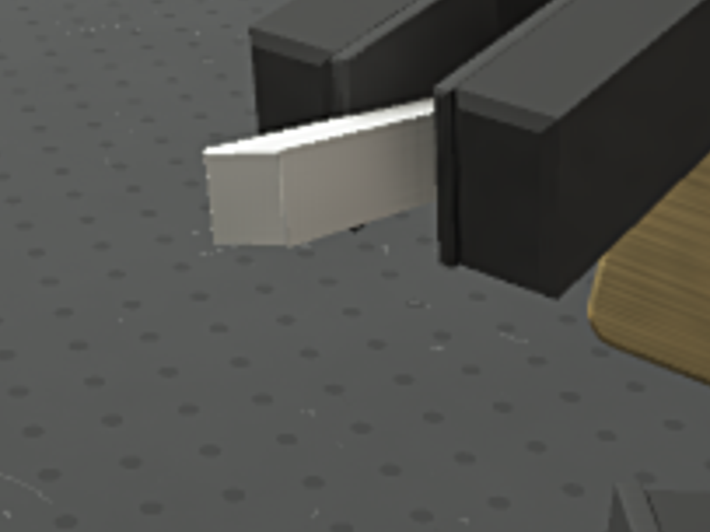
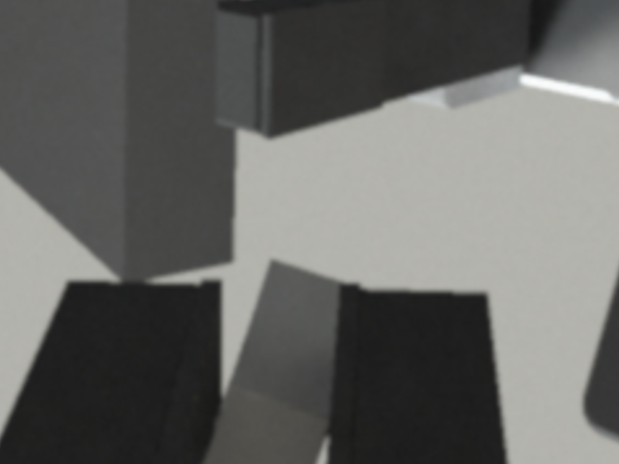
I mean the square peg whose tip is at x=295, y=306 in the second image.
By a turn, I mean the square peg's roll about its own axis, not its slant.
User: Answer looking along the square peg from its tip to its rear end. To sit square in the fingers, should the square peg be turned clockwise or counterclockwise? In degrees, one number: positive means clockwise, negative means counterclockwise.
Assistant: 16
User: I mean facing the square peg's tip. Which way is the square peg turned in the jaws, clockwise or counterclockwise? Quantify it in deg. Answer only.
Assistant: Counterclockwise, 16°
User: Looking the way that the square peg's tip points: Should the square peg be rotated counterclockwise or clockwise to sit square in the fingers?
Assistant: Counterclockwise
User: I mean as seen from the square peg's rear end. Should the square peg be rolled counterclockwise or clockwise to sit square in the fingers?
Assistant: Counterclockwise
